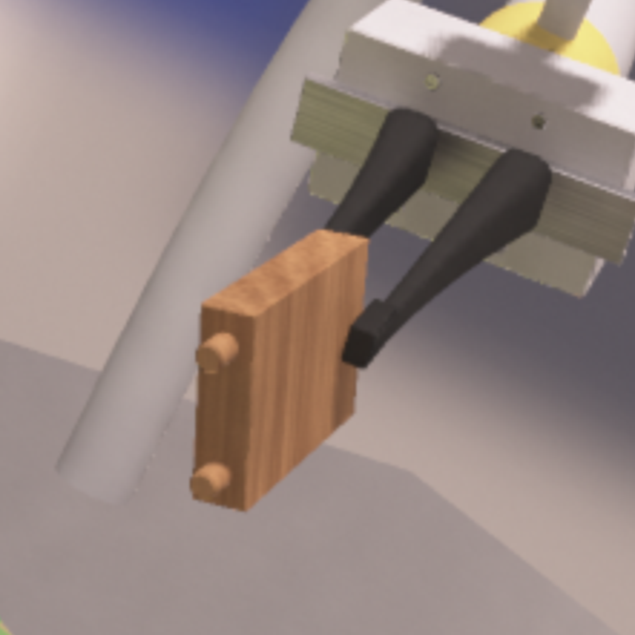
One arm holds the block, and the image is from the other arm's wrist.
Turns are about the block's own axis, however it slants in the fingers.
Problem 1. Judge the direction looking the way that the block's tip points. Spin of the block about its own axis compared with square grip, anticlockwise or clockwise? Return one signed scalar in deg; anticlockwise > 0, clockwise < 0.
-12
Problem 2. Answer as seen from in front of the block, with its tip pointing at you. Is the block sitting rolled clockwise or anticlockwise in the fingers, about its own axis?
anticlockwise
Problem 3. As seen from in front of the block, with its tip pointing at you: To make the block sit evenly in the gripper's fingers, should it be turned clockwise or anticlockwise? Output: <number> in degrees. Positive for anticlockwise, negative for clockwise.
-12
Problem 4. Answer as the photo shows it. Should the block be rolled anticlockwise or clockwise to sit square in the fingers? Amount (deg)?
clockwise, 12 degrees
